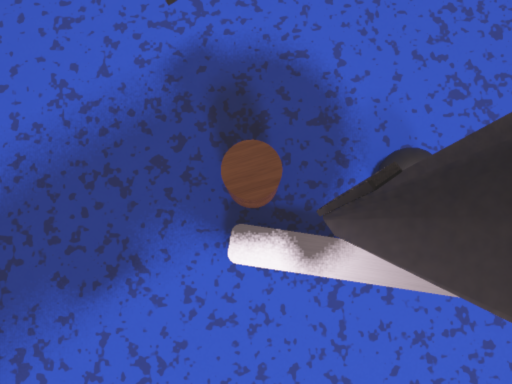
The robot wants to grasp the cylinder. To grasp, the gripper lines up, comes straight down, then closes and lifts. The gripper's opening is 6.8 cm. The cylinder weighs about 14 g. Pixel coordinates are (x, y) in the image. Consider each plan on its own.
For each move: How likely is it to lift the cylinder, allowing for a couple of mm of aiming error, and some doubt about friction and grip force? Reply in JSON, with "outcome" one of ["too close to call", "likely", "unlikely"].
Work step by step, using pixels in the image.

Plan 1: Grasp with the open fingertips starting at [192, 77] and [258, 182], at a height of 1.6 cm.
Way in: a finger hits the cylinder at [264, 175].
Answer: {"outcome": "unlikely"}

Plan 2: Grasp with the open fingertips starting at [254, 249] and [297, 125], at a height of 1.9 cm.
Way in: clear.
The fingers overlap it by 1.7 cm from their tips.
They meet a corner or a slope.
That's too steep for friction to hold.
Answer: {"outcome": "unlikely"}

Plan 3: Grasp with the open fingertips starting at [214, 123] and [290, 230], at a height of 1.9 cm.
Way in: clear.
The fingers overlap it by 1.7 cm from their tips.
Width at the pads: 2.8 cm
Once gripped, the pads press on it head-on.
Weight: about 14 g
Center of mass: [252, 176], 0.0 cm horizontally from the middle of where it's gripped
The pads can hold that.
Answer: {"outcome": "likely"}

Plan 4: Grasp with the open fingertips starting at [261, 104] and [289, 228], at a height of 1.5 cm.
Way in: clear.
The fingers overlap it by 2.0 cm from their tips.
They only catch its edge, so the first finger pushes it aside.
Answer: {"outcome": "unlikely"}

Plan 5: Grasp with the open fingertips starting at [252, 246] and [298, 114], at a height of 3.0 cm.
Way in: clear.
The fingers overlap it by 0.5 cm from their tips.
They only catch its edge, so the first finger pushes it aside.
Answer: {"outcome": "unlikely"}

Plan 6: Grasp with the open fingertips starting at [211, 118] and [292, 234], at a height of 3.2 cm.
Way in: clear.
The fingers overlap it by 0.3 cm from their tips.
Width at the pads: 2.8 cm
Once gripped, the pads press on it head-on.
Weight: about 14 g
Center of mass: [252, 176], 0.1 cm horizontally from the middle of where it's gripped
The pads can hold that.
Answer: {"outcome": "likely"}

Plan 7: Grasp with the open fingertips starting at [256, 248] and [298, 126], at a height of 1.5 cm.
Way in: clear.
The fingers overlap it by 2.0 cm from their tips.
They only catch its edge, so the first finger pushes it aside.
Answer: {"outcome": "unlikely"}

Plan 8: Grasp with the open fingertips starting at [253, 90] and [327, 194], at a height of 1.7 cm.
Way in: clear.
Between the pads: nothing. They close 1.1 cm to the side of it.
Answer: {"outcome": "unlikely"}
